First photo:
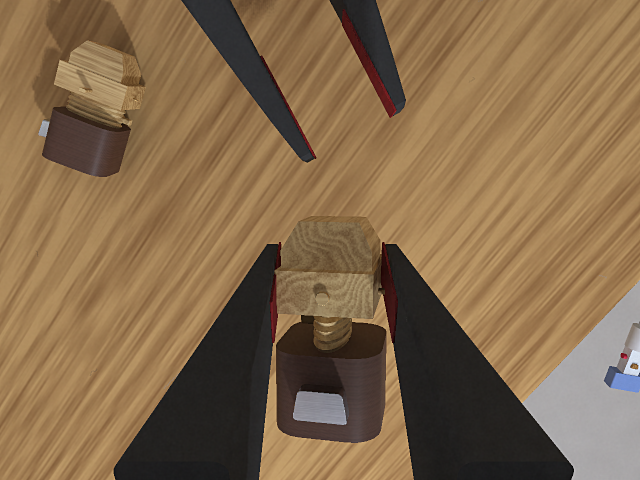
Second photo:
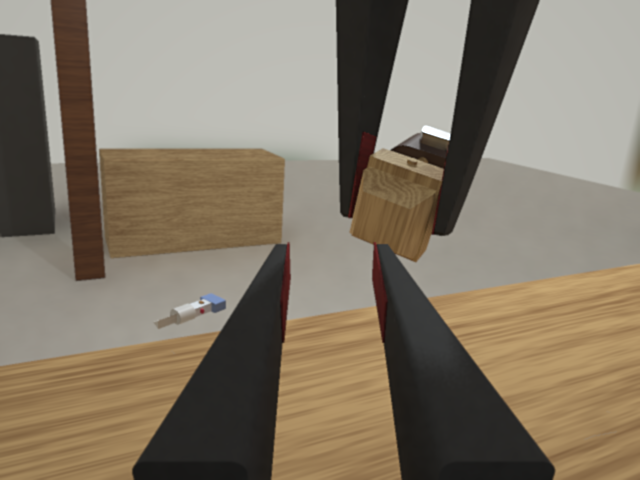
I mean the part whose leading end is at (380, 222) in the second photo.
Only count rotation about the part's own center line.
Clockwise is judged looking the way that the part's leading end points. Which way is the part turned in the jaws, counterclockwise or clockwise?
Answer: counterclockwise

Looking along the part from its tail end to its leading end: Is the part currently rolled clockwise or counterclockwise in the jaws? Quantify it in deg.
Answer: counterclockwise, 11 deg

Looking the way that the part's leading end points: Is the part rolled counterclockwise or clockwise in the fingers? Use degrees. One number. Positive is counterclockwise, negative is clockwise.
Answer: 11
